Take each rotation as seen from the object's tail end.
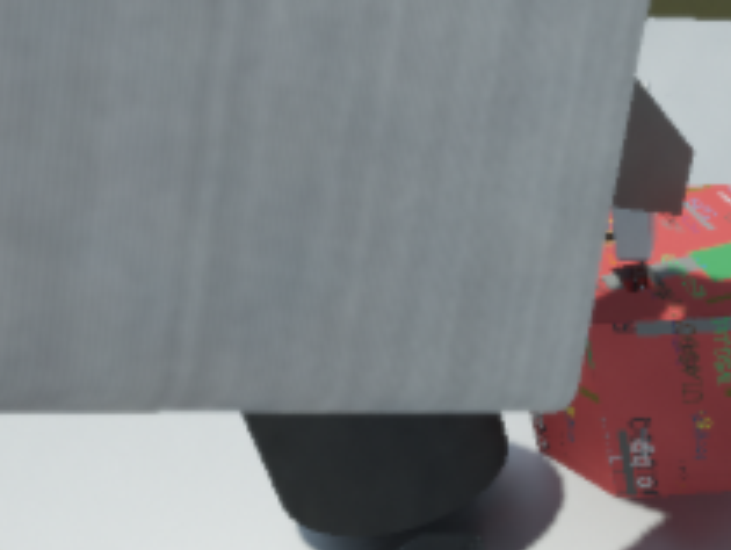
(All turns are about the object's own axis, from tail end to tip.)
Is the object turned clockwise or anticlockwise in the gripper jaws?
anticlockwise
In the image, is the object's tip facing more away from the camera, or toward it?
away
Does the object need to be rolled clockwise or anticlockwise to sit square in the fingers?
clockwise
